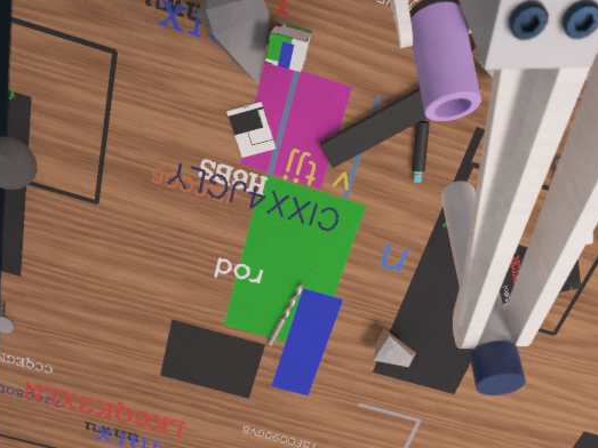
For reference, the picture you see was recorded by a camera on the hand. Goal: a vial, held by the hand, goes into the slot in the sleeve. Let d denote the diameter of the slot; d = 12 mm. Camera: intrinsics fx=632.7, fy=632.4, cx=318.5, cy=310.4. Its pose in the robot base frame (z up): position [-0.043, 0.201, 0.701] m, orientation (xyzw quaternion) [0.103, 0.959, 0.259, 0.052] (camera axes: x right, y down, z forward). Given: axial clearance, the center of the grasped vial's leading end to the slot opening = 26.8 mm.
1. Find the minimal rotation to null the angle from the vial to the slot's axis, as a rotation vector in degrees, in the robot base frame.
[-24, -1, 1]
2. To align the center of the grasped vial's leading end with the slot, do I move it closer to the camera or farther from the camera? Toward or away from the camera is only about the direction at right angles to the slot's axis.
closer
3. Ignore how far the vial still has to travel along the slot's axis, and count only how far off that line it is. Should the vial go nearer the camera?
Yes
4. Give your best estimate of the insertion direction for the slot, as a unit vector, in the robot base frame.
[0.00, -0.77, -0.64]
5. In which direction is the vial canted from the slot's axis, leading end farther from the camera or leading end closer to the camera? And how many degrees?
farther, 24°
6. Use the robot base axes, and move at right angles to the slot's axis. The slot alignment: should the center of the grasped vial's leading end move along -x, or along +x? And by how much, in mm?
-x, 3.3 mm
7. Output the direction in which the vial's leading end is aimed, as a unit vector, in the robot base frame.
[-0.02, -0.45, -0.89]
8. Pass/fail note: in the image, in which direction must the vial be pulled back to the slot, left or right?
Right
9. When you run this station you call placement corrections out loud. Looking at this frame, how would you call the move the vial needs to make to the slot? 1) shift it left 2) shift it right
2
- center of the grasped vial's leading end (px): (457, 191)
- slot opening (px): (452, 108)
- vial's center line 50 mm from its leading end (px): (486, 322)
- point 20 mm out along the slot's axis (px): (464, 165)
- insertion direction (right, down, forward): [-0.14, -0.97, 0.18]
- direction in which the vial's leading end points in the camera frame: [-0.04, -0.83, 0.55]
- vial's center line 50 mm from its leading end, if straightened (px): (486, 343)
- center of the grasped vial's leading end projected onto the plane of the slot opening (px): (442, 115)
